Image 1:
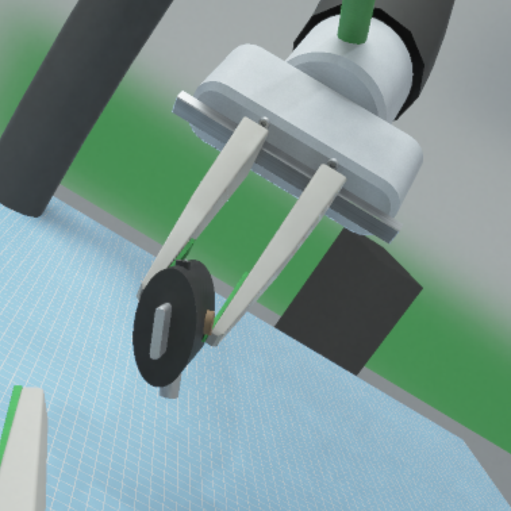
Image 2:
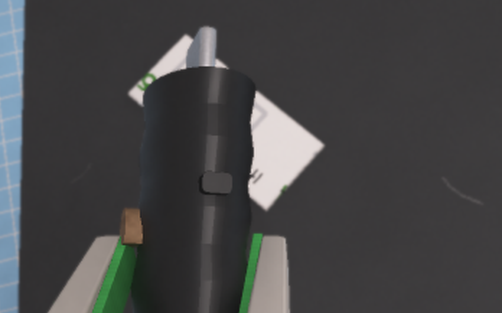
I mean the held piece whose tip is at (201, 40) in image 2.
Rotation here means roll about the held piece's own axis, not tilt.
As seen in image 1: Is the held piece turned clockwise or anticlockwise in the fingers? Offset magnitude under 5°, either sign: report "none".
Anticlockwise
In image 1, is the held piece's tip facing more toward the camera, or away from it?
Toward
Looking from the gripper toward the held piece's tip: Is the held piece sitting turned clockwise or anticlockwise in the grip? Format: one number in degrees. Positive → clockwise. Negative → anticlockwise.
+23
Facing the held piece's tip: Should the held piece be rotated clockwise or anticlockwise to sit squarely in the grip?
Clockwise
